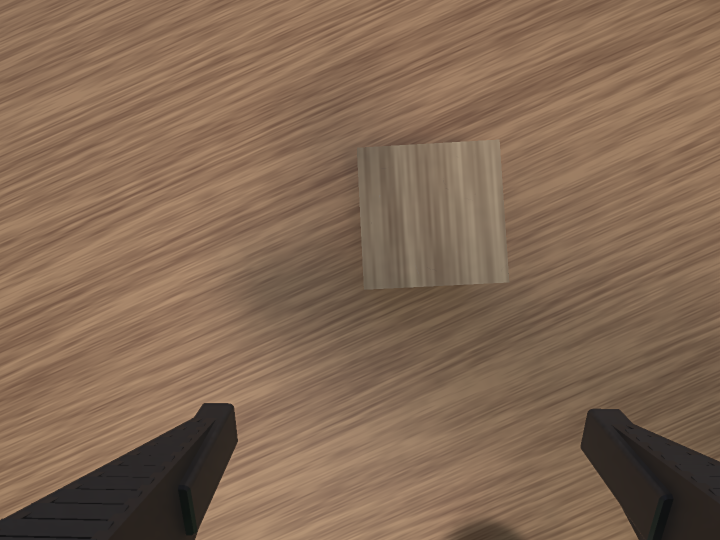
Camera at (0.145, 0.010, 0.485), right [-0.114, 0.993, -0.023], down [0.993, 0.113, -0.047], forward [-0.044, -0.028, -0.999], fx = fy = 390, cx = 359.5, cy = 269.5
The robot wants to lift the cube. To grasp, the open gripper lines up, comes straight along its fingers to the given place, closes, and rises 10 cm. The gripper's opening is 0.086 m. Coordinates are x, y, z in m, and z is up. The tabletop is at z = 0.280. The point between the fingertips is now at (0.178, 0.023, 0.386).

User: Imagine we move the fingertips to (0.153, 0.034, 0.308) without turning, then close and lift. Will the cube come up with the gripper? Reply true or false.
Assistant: false

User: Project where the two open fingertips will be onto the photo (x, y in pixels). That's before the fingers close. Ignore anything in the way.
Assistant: (324, 311) and (516, 313)

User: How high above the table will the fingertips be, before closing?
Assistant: 0.028 m
